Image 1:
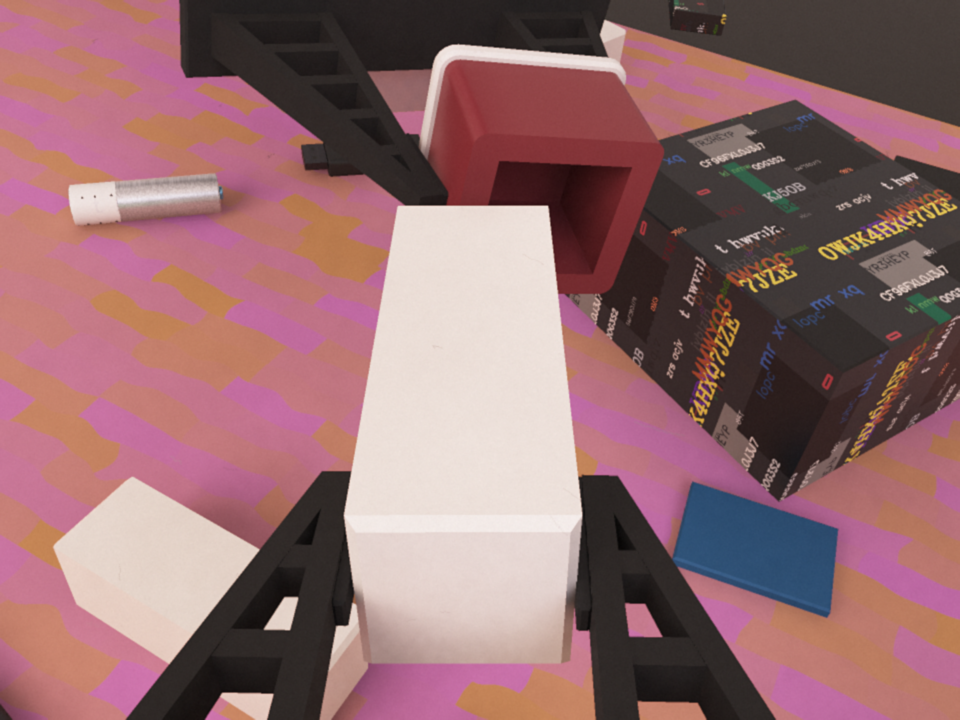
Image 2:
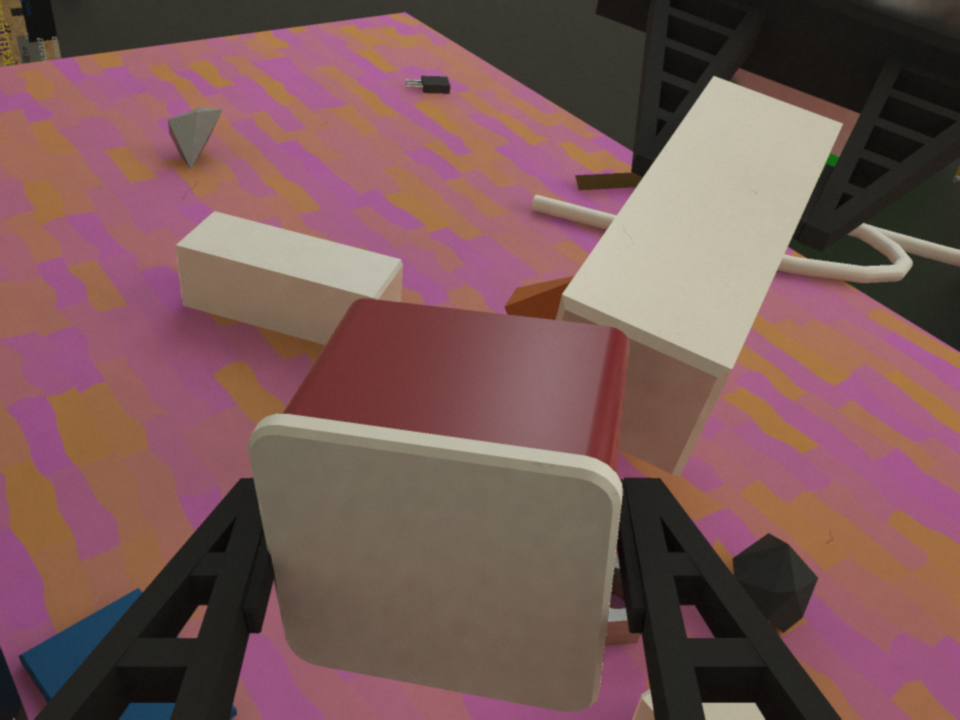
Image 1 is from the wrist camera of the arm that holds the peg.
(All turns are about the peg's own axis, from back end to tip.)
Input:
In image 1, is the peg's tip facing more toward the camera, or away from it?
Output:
Away
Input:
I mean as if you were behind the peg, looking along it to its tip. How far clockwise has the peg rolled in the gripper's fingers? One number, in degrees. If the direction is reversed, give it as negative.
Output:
0
